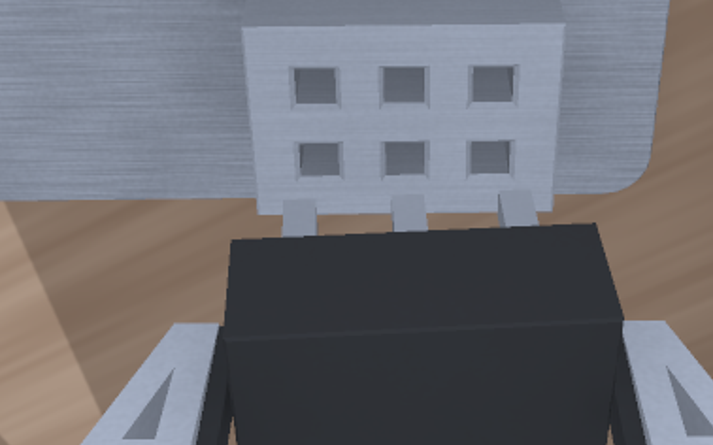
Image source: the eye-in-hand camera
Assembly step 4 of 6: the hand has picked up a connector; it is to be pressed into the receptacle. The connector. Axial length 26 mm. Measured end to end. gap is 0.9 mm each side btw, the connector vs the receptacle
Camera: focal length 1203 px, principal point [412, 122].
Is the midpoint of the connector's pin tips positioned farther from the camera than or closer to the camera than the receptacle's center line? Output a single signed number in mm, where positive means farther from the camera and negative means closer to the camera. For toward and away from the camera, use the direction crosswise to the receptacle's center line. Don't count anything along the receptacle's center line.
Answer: -2.5
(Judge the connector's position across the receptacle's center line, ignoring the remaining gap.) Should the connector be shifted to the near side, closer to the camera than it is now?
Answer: No
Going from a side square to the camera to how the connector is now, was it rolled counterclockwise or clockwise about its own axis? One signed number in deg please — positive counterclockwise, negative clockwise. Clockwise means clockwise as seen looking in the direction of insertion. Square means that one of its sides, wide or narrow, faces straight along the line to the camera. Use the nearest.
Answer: -4.0
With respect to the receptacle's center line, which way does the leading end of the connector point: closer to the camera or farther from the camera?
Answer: closer
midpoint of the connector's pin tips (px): [407, 247]
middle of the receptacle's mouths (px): [404, 125]
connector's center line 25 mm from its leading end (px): [424, 415]
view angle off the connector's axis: 41.2 deg
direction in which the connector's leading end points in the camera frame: [-0.07, -0.57, 0.82]
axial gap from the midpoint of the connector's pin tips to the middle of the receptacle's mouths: 30.1 mm
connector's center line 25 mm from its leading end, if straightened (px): [411, 407]
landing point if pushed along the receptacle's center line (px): [405, 109]
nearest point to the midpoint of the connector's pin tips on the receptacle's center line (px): [407, 264]
